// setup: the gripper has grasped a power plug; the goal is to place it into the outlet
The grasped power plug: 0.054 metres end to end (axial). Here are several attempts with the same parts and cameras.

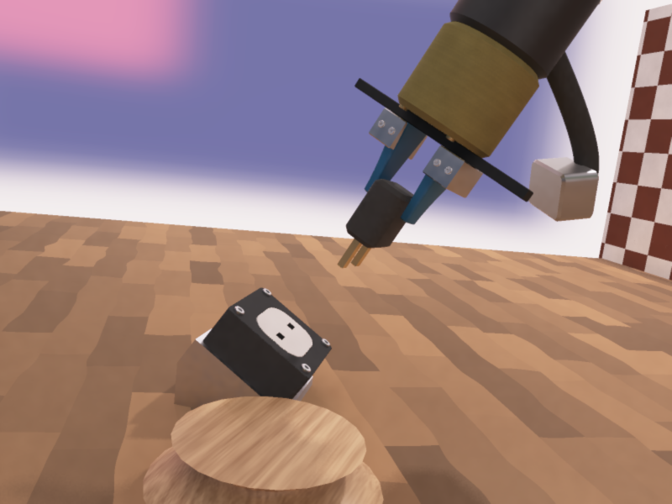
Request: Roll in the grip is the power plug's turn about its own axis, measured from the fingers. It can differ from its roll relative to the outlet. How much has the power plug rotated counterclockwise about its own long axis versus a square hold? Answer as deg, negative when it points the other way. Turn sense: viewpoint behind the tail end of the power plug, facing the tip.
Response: 12

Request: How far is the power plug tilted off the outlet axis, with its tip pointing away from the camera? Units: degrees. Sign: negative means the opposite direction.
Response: 0

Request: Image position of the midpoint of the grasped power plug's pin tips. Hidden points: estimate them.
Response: [348, 265]

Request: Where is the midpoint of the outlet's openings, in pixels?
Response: [285, 331]

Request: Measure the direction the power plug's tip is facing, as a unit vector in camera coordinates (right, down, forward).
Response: [-0.54, 0.81, 0.24]

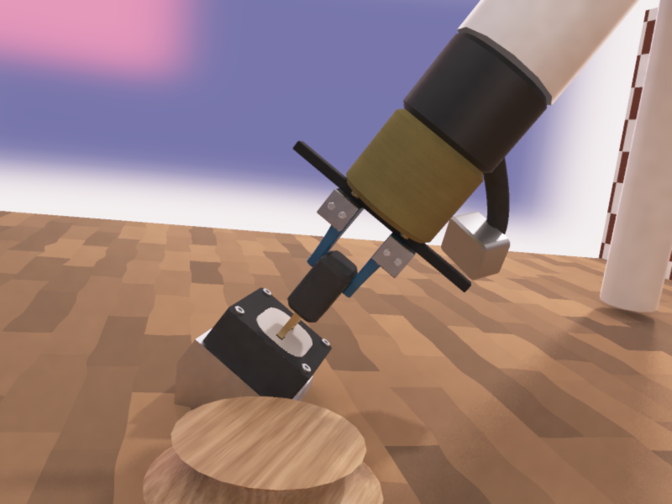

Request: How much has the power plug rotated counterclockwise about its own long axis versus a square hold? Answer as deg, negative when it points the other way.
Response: 0

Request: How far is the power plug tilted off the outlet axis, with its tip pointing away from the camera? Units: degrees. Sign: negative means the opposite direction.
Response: 0

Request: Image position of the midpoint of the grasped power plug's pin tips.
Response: [286, 330]

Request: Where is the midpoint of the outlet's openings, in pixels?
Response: [285, 331]

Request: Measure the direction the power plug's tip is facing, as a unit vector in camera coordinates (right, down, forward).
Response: [-0.62, 0.75, 0.24]

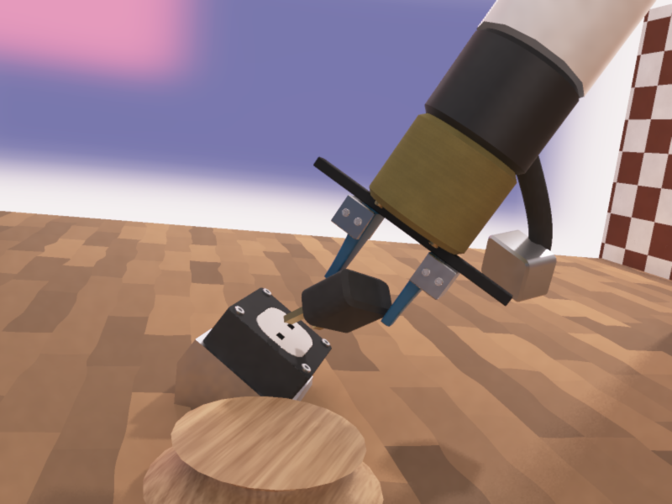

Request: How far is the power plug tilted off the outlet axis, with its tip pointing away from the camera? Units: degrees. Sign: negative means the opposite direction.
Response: 24

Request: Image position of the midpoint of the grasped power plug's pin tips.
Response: [301, 323]

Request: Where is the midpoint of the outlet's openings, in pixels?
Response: [285, 331]

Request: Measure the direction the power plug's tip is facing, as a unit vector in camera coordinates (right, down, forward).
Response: [-0.70, 0.39, 0.60]

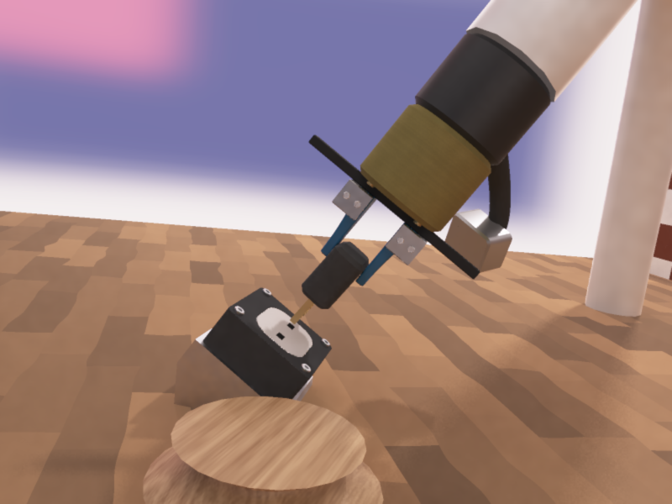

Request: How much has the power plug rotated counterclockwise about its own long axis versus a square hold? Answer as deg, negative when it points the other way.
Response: 0

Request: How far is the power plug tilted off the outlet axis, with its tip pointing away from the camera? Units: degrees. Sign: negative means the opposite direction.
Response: -2

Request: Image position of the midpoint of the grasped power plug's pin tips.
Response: [297, 317]

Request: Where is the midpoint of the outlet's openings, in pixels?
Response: [285, 331]

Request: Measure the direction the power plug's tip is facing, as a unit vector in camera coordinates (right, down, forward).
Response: [-0.65, 0.73, 0.21]

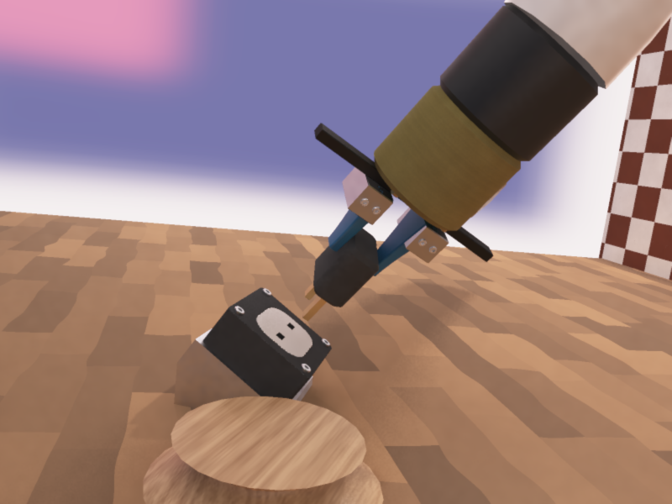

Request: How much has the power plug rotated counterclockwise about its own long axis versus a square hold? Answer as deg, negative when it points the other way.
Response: -8

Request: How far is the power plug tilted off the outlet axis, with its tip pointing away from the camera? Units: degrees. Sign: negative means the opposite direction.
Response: 8

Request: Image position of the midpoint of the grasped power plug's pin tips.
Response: [305, 306]

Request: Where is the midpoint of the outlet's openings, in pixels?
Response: [285, 331]

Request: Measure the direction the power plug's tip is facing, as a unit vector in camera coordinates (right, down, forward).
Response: [-0.63, 0.67, 0.38]
